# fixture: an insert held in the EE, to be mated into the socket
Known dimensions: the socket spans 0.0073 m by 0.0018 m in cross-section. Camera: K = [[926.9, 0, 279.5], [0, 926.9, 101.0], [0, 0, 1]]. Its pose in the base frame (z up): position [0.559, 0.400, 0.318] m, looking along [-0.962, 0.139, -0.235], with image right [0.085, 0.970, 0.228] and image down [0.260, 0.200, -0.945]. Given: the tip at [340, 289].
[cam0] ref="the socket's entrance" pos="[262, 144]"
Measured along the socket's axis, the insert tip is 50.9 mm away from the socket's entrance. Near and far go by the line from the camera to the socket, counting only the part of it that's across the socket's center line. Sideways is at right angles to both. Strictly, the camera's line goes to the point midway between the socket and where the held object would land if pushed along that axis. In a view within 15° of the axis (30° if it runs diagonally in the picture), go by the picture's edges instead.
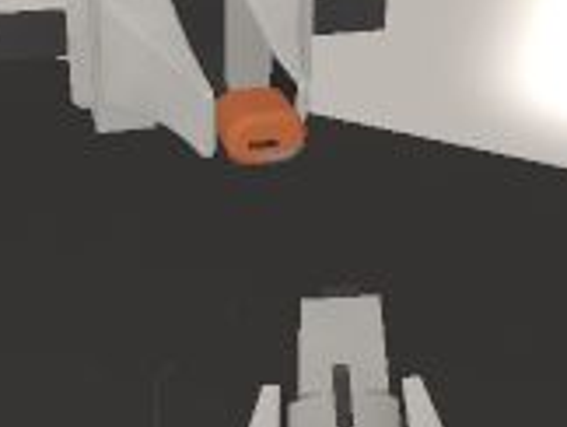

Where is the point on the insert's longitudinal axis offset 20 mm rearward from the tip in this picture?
[343, 360]
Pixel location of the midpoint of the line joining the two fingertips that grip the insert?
[344, 419]
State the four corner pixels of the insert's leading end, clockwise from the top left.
[321, 287], [358, 285], [359, 292], [321, 294]
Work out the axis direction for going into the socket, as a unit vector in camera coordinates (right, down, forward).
[-0.29, -0.40, 0.87]
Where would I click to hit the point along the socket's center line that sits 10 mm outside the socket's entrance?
[275, 164]
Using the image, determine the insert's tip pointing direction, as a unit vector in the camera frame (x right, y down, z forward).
[0.04, -0.40, 0.91]
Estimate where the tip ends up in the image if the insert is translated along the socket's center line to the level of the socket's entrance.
[264, 164]
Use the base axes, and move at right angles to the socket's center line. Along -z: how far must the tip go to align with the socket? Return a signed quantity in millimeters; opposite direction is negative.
-4.9
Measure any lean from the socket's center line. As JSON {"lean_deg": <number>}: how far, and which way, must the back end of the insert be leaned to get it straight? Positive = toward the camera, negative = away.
{"lean_deg": -10}
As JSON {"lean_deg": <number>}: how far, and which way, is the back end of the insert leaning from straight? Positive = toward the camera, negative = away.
{"lean_deg": 10}
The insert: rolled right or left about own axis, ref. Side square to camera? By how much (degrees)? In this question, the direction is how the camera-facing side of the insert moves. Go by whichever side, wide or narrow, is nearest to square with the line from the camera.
Unclear from this view: somewhere between 26° left and 6° right. I'd look again from closer, or from another side.
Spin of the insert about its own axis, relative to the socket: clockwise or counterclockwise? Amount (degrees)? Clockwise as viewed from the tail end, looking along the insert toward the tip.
Can't tell exactly from this view: somewhere between 6° clockwise and 26° counterclockwise. A closer look or another angle would help.
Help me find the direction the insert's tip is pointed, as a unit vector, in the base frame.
[-0.98, 0.08, 0.17]
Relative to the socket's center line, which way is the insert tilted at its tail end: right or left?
Left
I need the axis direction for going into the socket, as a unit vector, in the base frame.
[-0.97, -0.24, 0.10]
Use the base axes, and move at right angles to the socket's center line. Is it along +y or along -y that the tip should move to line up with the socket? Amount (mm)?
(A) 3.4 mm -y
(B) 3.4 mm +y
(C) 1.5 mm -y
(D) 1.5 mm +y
C
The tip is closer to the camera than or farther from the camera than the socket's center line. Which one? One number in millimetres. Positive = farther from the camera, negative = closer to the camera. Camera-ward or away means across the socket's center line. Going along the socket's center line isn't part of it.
4.8
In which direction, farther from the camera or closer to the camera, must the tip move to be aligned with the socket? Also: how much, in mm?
4.8 mm closer
